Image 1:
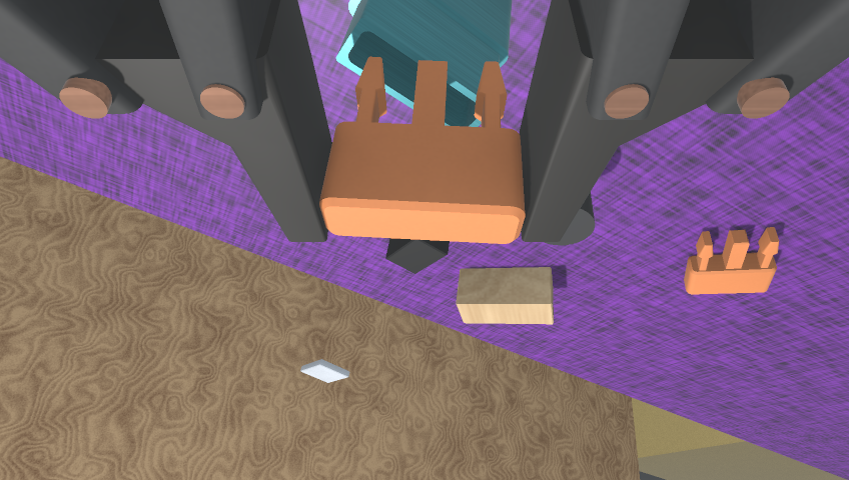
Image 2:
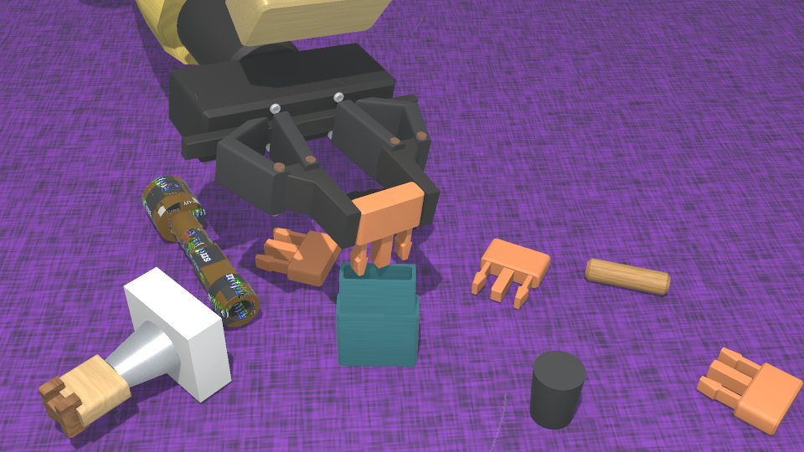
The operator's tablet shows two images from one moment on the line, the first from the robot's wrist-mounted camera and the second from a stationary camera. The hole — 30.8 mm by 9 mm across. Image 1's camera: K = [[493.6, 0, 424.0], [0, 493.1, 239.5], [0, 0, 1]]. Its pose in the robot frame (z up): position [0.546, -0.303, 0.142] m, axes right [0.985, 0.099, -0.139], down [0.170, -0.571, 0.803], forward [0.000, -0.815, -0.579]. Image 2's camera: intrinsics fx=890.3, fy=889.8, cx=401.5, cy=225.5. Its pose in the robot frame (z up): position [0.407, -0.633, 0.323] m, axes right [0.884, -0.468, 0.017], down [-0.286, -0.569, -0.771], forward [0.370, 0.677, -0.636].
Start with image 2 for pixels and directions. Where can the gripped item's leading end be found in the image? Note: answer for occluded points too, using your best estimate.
(379, 262)
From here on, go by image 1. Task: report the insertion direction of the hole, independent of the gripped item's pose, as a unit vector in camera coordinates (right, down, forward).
[0.14, -0.80, 0.58]
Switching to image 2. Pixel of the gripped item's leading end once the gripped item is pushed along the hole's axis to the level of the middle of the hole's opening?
(379, 264)
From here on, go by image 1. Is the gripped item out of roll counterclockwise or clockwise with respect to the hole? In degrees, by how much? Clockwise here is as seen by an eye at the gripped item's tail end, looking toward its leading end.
34 deg counterclockwise
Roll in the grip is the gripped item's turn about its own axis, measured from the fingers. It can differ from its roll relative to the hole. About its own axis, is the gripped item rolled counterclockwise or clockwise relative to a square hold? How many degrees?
0 deg
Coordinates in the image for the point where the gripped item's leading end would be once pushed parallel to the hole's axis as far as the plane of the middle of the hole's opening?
(433, 70)
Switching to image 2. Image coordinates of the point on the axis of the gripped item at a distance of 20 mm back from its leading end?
(383, 228)
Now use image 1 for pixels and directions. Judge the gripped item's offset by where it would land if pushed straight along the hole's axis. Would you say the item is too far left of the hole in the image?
No
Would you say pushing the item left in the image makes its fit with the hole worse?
No
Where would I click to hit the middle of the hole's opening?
(417, 84)
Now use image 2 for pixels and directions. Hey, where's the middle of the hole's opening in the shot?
(377, 272)
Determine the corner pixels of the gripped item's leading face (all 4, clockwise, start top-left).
(350, 266), (399, 249), (408, 258), (358, 276)
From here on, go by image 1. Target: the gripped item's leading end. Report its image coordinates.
(432, 74)
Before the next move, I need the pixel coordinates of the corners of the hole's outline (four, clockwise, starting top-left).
(365, 27), (486, 109), (461, 133), (345, 58)
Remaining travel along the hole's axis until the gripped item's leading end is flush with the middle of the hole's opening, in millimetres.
1.4 mm
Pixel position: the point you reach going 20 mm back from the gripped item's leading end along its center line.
(427, 145)
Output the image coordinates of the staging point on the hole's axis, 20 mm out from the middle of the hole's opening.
(402, 149)
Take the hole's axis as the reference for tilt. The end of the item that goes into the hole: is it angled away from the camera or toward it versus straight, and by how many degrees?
Toward the camera, 2°
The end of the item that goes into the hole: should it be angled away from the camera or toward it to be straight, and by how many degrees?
Away from the camera, 2°
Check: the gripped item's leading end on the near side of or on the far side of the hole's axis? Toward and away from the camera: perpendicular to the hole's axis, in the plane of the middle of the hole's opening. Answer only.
Near side
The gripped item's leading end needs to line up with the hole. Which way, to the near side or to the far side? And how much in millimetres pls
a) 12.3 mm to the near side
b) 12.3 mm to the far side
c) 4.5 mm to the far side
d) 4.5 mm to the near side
c
